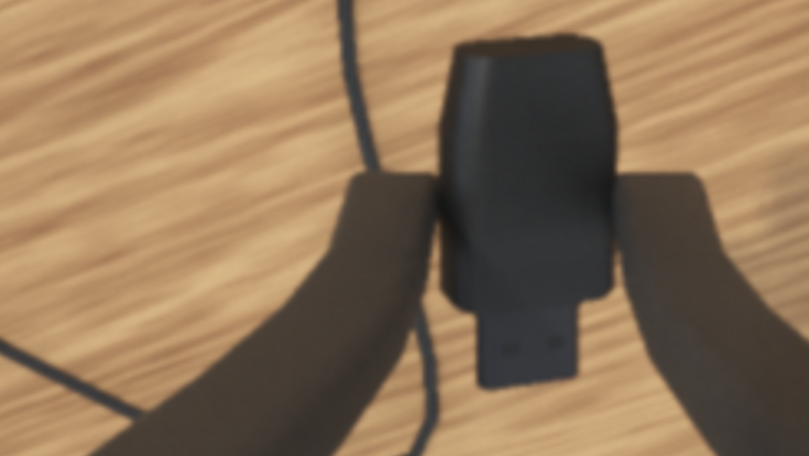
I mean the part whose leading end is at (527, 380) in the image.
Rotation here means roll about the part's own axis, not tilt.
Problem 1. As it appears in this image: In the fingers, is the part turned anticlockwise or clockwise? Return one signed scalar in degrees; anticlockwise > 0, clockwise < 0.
21

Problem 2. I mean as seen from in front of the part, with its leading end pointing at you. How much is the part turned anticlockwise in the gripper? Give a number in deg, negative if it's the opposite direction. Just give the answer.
-21

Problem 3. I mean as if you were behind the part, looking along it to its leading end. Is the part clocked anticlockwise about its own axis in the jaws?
yes

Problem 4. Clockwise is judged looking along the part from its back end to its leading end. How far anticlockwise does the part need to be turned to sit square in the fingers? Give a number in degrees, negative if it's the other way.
-21
